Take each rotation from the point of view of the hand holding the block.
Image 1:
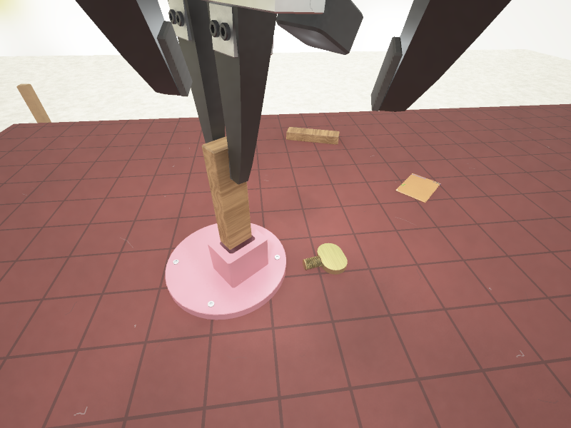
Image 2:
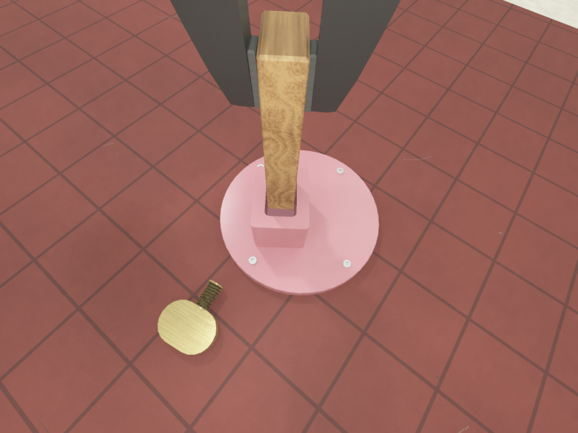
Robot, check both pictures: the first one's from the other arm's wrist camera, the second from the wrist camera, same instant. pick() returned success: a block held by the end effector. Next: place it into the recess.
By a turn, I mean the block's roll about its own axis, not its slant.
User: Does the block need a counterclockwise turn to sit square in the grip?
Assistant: No

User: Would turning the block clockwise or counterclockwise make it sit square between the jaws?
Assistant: Clockwise
